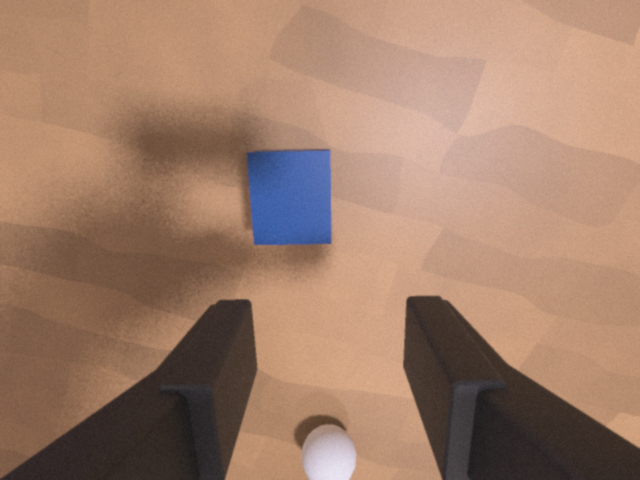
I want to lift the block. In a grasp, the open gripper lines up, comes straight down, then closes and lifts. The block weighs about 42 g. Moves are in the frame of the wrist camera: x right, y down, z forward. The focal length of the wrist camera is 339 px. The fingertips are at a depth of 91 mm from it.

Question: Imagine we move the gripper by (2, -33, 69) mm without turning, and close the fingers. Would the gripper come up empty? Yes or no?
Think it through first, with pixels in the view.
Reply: Open fingertips: (288, 224) and (372, 222)
Their height above the table: 19 mm
Way in: a finger hits the block at (264, 244).
Answer: Yes

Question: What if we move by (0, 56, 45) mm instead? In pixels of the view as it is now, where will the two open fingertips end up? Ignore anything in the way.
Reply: (276, 444) and (376, 443)

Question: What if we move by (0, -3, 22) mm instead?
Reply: (267, 308) and (387, 305)
